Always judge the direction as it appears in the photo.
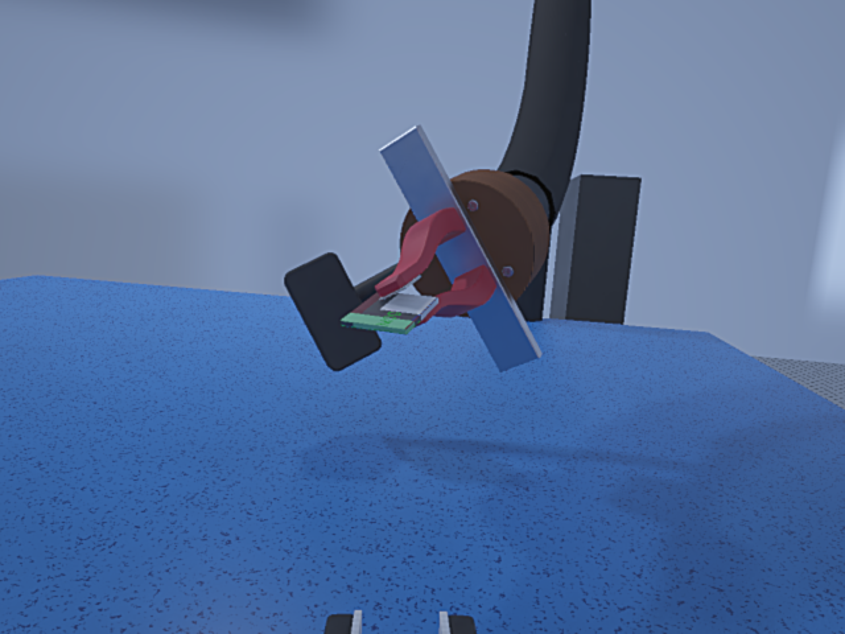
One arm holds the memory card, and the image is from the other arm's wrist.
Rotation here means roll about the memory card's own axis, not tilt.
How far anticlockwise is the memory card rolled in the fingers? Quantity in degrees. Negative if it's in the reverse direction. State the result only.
-30.6
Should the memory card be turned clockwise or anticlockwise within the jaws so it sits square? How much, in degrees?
30.6 degrees anticlockwise
